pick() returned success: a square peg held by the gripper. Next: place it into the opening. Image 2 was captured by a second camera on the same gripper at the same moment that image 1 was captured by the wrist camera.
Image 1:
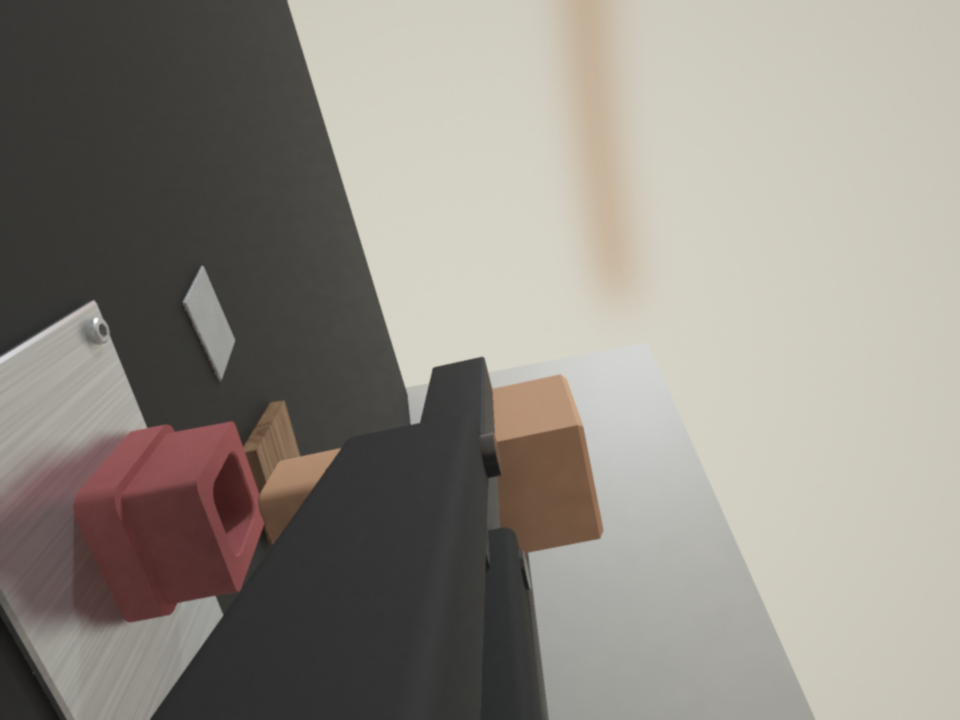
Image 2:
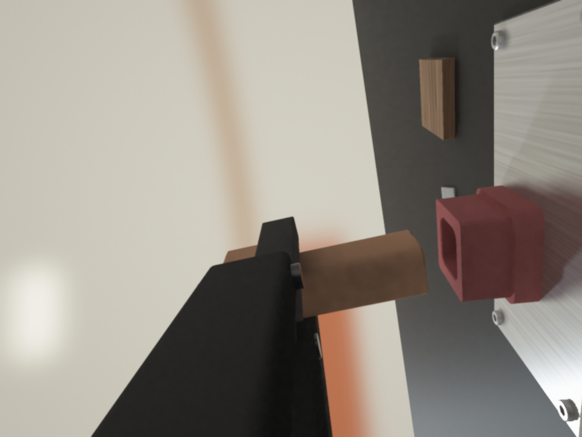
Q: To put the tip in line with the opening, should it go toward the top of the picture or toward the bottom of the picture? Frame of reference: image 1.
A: Up

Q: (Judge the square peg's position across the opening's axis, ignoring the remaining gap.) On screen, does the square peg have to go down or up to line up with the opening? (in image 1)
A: Up

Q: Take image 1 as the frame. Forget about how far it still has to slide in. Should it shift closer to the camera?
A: No

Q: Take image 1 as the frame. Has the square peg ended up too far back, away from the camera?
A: No

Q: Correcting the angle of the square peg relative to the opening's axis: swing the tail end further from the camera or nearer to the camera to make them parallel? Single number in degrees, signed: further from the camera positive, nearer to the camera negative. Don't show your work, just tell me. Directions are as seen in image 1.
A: 6

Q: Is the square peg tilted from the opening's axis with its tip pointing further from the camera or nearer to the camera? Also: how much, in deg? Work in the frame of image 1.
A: 6 degrees further

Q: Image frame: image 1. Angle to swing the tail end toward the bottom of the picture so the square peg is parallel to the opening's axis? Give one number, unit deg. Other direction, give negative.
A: 1

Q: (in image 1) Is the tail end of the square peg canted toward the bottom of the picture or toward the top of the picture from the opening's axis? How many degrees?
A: 1 degree up

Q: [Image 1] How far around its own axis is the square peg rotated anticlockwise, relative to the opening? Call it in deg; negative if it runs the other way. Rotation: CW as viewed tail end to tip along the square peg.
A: -3

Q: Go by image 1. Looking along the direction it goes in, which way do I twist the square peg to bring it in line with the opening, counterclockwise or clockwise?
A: Twist it 3° counterclockwise.

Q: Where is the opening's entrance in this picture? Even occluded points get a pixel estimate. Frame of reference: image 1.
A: (235, 502)

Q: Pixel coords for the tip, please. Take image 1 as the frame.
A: (281, 512)

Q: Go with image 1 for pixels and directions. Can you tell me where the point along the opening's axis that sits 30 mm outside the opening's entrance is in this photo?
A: (372, 476)

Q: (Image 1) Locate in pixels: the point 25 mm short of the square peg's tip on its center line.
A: (398, 488)

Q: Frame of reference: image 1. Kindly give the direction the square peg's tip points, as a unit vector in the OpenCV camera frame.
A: [-0.97, 0.21, 0.08]

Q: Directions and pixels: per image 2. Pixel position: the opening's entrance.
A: (448, 247)

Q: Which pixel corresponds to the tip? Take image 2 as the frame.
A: (418, 260)

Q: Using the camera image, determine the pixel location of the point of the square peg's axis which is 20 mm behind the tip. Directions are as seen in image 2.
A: (357, 272)

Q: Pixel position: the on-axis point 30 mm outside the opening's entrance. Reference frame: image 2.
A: (358, 257)

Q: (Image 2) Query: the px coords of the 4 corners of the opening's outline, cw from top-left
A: (439, 214), (455, 232), (457, 283), (442, 260)

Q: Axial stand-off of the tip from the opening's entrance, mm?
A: 11.4 mm

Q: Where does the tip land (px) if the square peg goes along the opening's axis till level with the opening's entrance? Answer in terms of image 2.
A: (455, 256)

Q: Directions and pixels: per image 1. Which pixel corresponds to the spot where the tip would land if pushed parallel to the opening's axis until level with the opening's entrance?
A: (226, 523)

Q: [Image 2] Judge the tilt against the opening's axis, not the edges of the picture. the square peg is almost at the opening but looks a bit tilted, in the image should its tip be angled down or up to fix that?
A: its tip should be angled down.

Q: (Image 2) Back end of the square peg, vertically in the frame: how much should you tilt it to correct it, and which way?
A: 6°, up
